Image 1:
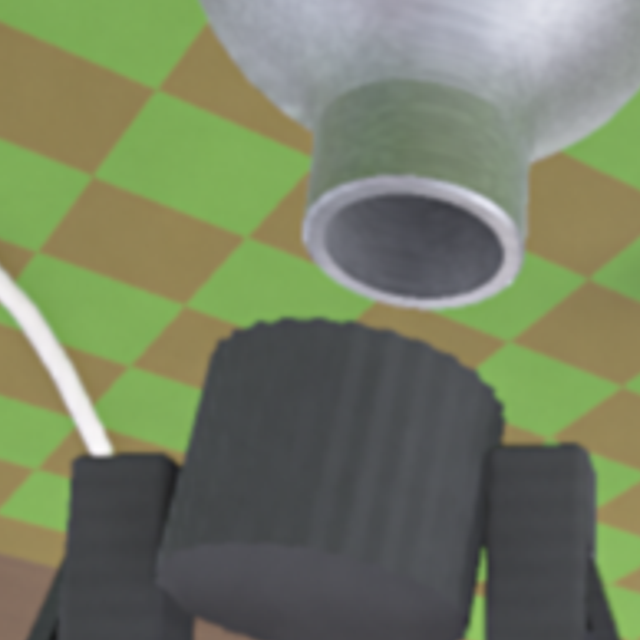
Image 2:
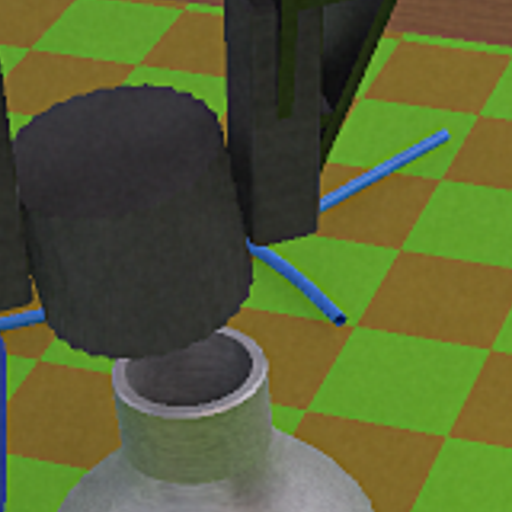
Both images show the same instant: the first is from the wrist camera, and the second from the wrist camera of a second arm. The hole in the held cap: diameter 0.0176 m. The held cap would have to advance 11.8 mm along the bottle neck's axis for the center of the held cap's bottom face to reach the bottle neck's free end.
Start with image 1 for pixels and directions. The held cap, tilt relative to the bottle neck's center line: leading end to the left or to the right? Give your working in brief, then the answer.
Leading end at (360, 395)
10 mm back along its center line: (333, 518)
If it were straight, that would be at (348, 517)
The difference has a component of 14.7 px to the left
At about 14.67 px/mm, that's 14.7 / 14.67 = 1.0 mm
Its rear end leans asin(1.0 / 10) = 6° that way, so its leading end points to the right
Answer: Right
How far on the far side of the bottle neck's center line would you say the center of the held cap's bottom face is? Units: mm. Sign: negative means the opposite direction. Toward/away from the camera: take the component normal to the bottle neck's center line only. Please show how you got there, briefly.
Image 1: leading end at (360, 395), bottle neck at (414, 249)
Image 2: leading end at (148, 289), bottle neck at (188, 367)
Let g be the gap along the axis, d the offset away from image 1's camera, and s the offset to the right in image 1
s ≈ -2.9 mm
In image 1 it looks 10.9 mm out along the axis: 0.81 g + 0.58 d + 0.01 s = 10.9
In image 2 it looks 8.1 mm out along the axis: 0.8 g - 0.59 d - 0.01 s = 8.1
Solving: g = 11.8 mm, d = 2.3 mm
Answer: 2.3
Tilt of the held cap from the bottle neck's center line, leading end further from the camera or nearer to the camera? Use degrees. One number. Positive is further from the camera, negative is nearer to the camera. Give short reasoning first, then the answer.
If it were straight, the held cap would be seen about 60° from end-on
It's seen about 63° from end-on
Its rear end leans 63 - 60 = 3° further from the camera, so its leading end points nearer to the camera
Answer: -3
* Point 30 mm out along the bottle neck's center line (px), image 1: (383, 615)
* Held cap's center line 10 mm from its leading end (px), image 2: (126, 207)
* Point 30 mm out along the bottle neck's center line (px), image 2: (156, 111)
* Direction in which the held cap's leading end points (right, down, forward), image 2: [0.12, 0.66, 0.75]
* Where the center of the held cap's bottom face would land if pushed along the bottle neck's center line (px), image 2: (161, 383)
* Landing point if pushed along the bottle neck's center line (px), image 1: (373, 261)
